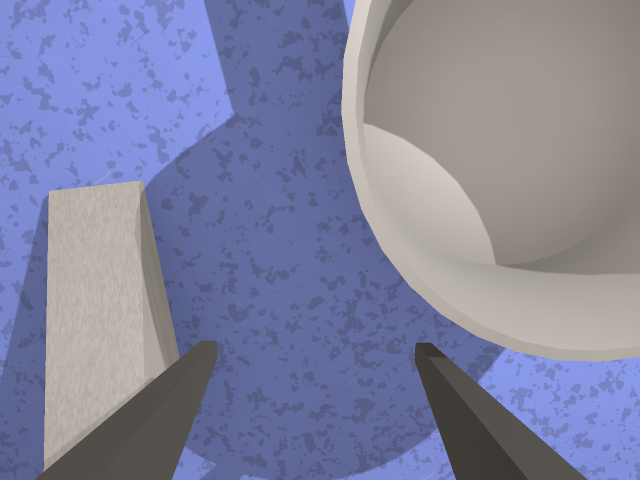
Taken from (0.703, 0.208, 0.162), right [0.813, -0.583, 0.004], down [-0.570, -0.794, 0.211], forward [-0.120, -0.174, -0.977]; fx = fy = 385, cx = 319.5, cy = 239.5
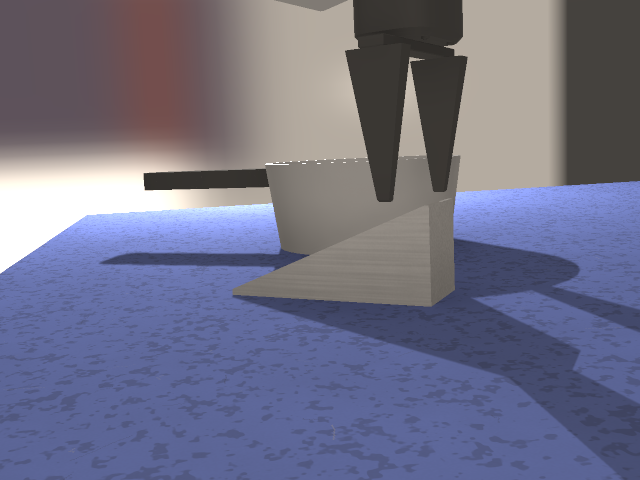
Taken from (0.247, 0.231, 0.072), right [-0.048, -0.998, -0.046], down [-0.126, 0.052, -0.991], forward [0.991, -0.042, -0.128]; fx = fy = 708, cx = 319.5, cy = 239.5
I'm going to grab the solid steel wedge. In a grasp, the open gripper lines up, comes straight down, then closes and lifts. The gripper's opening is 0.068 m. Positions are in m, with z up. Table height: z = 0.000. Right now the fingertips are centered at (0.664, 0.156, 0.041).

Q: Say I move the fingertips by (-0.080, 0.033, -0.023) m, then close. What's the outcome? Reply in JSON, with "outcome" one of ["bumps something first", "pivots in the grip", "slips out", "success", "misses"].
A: {"outcome": "success"}

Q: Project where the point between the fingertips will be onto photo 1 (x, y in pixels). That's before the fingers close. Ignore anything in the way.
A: (113, 366)
